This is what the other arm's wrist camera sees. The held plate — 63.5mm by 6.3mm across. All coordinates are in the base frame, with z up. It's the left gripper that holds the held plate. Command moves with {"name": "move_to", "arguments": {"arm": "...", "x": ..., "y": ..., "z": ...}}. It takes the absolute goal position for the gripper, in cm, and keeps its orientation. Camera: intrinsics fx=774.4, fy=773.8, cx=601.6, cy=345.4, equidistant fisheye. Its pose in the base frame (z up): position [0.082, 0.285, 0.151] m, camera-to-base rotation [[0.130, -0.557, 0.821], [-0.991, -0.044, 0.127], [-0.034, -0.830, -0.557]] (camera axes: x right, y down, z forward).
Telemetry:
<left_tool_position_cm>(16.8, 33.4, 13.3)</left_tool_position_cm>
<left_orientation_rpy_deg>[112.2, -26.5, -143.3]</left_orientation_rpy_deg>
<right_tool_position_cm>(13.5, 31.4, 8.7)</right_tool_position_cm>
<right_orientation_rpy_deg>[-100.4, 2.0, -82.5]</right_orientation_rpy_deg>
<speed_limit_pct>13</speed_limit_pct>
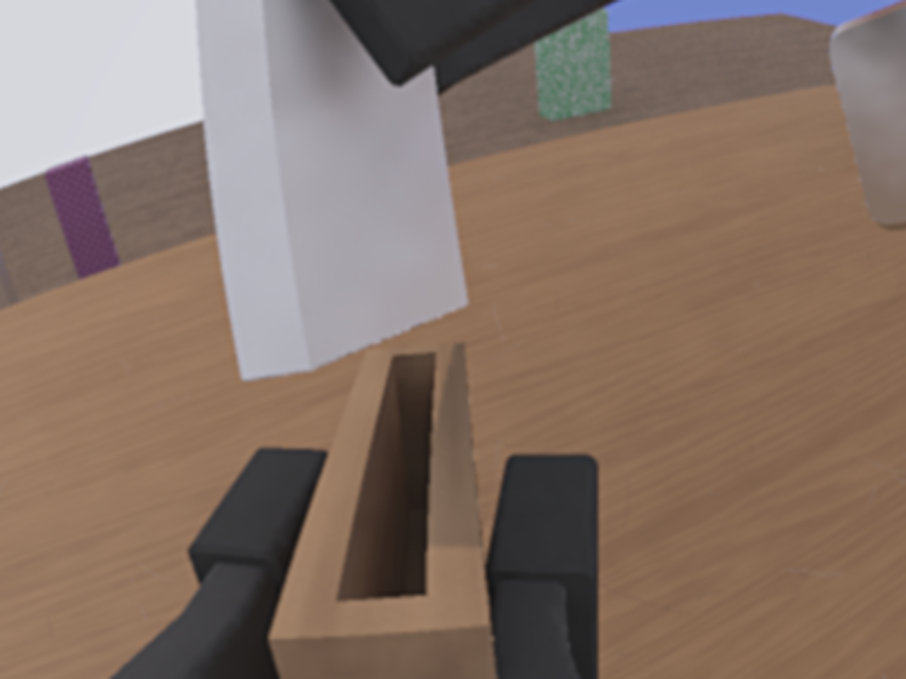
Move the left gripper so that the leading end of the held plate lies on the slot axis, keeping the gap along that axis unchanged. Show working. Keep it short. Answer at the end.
Now at (16.8, 33.4, 13.3)
Move by (-0.9, -0.4, 0.3)
x: 16.8 - 0.9 = 15.9
y: 33.4 - 0.4 = 33.0
z: 13.3 + 0.3 = 13.6
Answer: {"name": "move_to", "arguments": {"arm": "left", "x": 15.9, "y": 33.0, "z": 13.6}}

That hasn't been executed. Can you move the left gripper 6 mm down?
{"name": "move_to", "arguments": {"arm": "left", "x": 16.8, "y": 33.4, "z": 12.7}}
